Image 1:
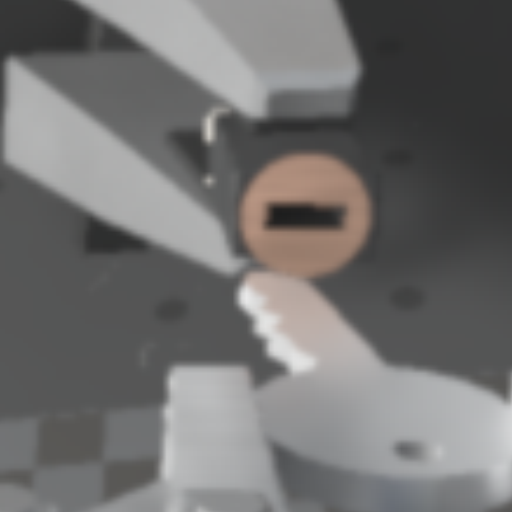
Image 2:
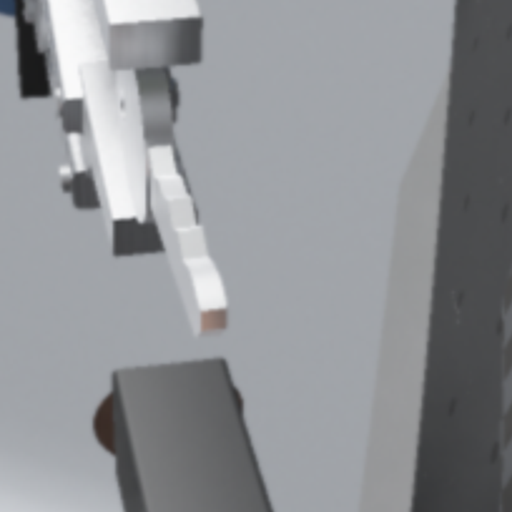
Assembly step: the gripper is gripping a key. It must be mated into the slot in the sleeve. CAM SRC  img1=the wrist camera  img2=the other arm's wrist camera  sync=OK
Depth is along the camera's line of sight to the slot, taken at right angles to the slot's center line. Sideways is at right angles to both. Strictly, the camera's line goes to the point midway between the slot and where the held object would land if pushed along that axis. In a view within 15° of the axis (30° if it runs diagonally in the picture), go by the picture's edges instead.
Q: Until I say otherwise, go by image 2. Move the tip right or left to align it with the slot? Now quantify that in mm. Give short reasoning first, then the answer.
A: Tip at (213, 319), slot at (168, 418)
Gap along the axis ≈ 7.4 mm
Pushed straight in, it lands at (229, 371)
Its miss has a component of 71.2 px right
Scale that way ≈ 10.44 px/mm
Offset = 71.2 / 10.44 = 6.8 mm
Answer: 6.8 mm left
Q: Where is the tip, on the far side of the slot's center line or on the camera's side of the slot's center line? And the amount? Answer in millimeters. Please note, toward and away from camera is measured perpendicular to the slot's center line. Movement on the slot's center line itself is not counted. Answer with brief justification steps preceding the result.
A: Image 2: tip at (213, 319), slot at (168, 418)
Image 1: tip at (259, 284), slot at (305, 216)
Let g be the gap along the axis, d the offset away from image 2's camera, and s the offset to the right in image 2
s ≈ 6.8 mm
In image 2 it looks 8.8 mm out along the axis: 0.77 g - 0.64 d + 0.02 s = 8.8
In image 1 it looks 4.5 mm out along the axis: 0.32 g + 0.6 d + 0.73 s = 4.5
Solving: g = 7.4 mm, d = -4.7 mm
Answer: 4.7 mm to the camera's side
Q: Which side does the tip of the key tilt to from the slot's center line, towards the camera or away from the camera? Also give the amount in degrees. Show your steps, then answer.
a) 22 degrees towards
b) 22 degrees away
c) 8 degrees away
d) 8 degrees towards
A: Tip at (213, 319)
50 mm back along its center line: (133, 96)
If it were straight, that would be at (136, 46)
The difference has a component of 45.5 px away from the camera
At about 6.22 px/mm, that's 45.5 / 6.22 = 7.3 mm
Its back end leans asin(7.3 / 50) = 8° that way, so its tip points towards the camera
Answer: d
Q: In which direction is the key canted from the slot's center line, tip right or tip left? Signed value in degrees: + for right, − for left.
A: 2
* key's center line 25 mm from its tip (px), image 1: (328, 367)
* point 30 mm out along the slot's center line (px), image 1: (350, 304)
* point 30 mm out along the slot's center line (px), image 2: (121, 223)
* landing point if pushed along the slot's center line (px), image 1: (252, 263)
